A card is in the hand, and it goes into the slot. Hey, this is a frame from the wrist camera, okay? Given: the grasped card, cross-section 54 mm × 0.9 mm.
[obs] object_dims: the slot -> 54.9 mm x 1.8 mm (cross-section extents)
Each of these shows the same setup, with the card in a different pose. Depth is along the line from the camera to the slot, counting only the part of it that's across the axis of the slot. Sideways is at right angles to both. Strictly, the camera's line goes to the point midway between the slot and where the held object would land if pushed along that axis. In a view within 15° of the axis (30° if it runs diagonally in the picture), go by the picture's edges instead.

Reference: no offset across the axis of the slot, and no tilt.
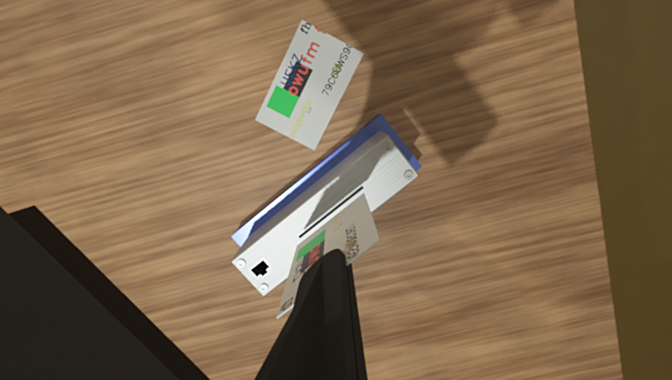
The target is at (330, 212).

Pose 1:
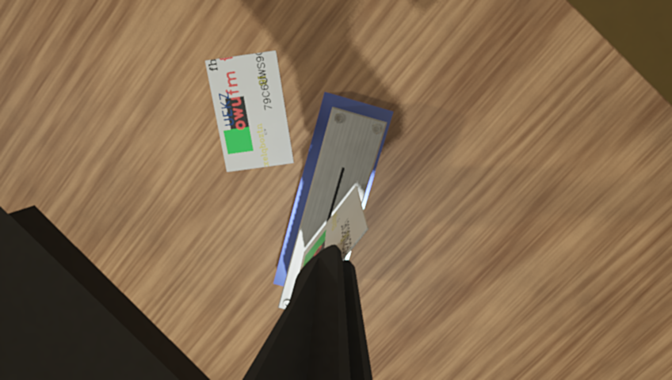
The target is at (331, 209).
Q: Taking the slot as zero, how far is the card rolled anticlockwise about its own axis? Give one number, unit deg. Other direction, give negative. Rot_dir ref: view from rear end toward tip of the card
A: -21

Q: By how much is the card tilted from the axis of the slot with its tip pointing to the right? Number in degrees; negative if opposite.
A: 0

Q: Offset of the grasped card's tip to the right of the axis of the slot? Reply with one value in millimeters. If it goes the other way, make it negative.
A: -1

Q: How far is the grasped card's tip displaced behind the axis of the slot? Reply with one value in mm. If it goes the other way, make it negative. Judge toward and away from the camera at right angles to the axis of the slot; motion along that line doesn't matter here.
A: 6

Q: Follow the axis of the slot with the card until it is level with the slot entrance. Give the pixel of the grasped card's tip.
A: (330, 217)

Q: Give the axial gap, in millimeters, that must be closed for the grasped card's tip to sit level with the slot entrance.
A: Unclear when looking along the axis: roughly 0 to 7 mm. A look from the side would settle it.

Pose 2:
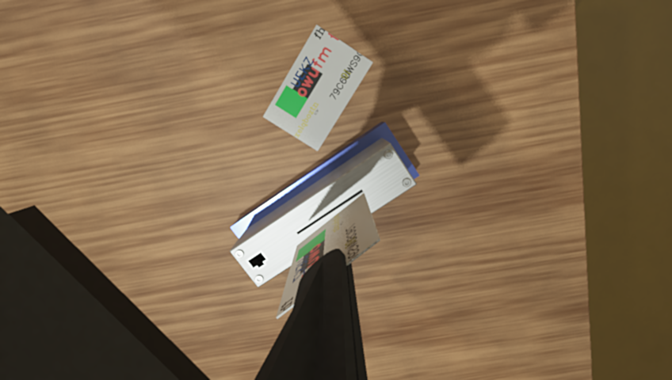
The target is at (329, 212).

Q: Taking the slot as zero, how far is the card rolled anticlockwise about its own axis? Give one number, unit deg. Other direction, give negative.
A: 5

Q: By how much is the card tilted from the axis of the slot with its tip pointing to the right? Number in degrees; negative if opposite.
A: 0

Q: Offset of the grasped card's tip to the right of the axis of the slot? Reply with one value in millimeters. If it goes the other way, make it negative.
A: 1

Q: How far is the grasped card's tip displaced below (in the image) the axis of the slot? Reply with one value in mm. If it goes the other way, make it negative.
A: -3

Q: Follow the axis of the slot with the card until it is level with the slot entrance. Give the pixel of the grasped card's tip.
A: (330, 208)

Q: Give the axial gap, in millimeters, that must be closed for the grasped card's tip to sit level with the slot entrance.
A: Unclear from this far: roughly 4 to 32 mm. A closer look would settle it.

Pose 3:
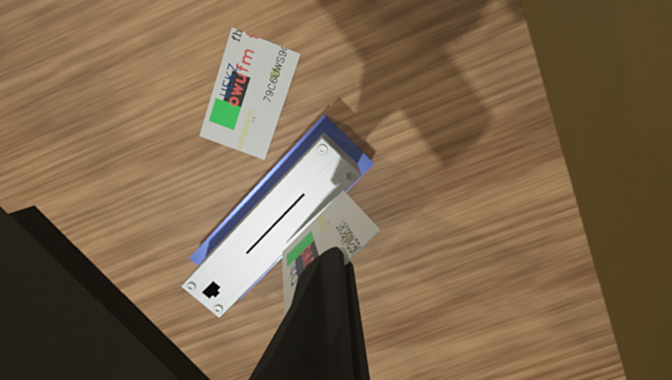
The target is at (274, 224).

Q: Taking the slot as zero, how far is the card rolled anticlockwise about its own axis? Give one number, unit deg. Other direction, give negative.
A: -2

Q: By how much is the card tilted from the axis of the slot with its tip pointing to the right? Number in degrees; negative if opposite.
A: -8

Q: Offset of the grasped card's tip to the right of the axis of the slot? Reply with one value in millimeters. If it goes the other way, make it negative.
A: 22

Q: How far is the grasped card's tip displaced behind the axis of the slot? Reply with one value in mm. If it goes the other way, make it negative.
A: -12

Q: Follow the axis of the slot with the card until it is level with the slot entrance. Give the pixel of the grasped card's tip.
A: (313, 218)

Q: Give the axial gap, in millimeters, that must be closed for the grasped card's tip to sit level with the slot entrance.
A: 5 mm

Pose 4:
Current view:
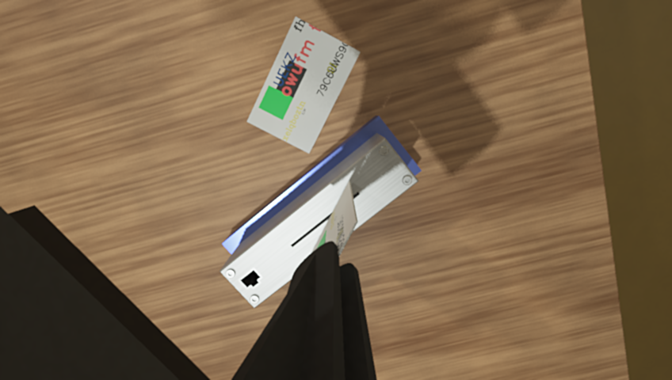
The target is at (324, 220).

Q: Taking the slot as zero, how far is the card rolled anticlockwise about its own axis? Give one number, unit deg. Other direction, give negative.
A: 24

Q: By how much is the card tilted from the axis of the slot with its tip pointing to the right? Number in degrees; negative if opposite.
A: 0

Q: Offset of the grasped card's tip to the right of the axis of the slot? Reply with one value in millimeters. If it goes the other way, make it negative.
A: 3

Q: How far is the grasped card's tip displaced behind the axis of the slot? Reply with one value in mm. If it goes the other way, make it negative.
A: -2

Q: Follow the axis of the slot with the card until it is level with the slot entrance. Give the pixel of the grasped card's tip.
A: (329, 217)

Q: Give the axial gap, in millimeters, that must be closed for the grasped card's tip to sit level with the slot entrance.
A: 3 mm

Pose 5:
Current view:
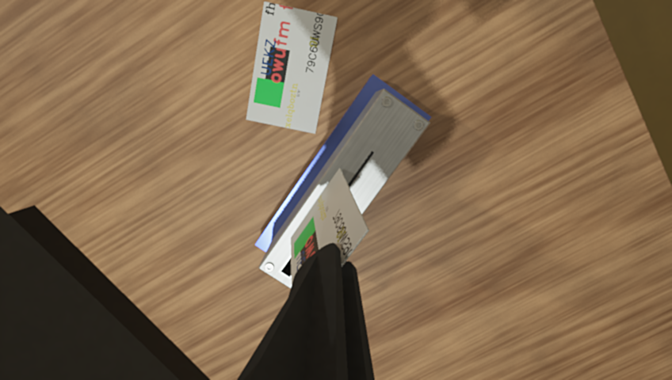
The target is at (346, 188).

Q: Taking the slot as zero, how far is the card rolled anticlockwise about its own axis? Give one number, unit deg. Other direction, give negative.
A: 1

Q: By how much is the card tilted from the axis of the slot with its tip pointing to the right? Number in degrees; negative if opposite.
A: -7

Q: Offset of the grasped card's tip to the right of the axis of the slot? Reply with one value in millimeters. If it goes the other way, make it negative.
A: -19

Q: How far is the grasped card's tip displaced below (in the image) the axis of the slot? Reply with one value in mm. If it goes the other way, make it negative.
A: 9

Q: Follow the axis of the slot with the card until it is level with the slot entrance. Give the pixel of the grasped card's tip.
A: (315, 203)

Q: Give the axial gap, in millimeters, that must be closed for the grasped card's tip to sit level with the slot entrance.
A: Unclear when looking along the axis: roughly 0 to 5 mm. A look from the side would settle it.

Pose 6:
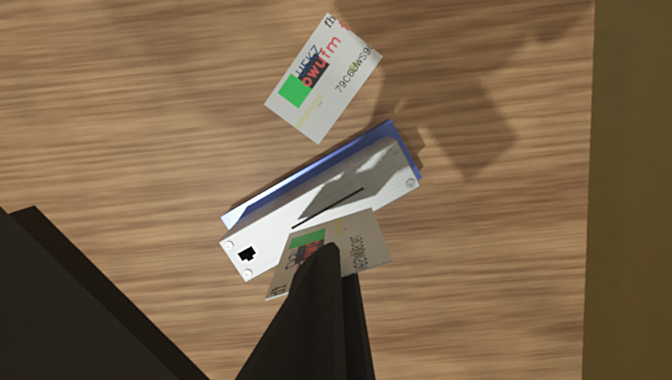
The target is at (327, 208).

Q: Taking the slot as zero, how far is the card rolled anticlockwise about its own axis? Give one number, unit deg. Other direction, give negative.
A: -12

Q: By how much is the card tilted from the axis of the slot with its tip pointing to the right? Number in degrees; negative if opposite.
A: 0

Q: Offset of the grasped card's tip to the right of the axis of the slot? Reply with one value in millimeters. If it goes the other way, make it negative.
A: 2

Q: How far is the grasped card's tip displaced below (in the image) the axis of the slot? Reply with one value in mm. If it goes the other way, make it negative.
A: 4

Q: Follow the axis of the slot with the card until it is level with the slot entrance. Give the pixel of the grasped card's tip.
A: (330, 214)

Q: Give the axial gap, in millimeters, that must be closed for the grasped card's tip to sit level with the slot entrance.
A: Unclear when looking along the axis: roughly 0 to 19 mm. A look from the side would settle it.

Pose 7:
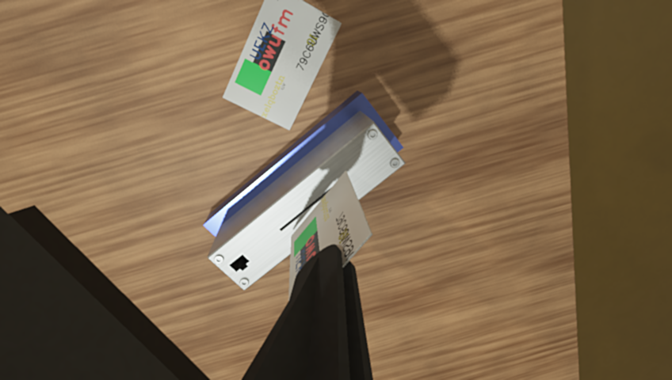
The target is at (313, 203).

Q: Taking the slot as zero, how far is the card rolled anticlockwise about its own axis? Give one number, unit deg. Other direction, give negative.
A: 12

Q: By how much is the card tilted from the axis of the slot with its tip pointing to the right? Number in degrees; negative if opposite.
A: 1

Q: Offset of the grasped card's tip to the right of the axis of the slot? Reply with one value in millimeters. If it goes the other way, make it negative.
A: 3

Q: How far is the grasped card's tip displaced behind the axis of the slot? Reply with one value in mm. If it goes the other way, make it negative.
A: -2

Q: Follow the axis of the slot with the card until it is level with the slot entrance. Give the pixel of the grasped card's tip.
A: (317, 200)

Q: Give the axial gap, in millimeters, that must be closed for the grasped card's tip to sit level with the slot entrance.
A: 6 mm
